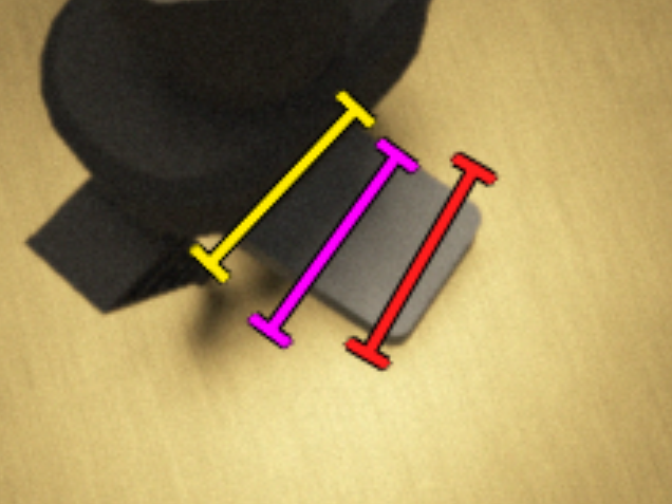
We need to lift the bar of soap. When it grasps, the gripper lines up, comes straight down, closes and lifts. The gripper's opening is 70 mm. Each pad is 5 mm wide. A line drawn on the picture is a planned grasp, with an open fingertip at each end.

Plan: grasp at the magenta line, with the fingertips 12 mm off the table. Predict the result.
It's held firmly, and lifts cleanly.
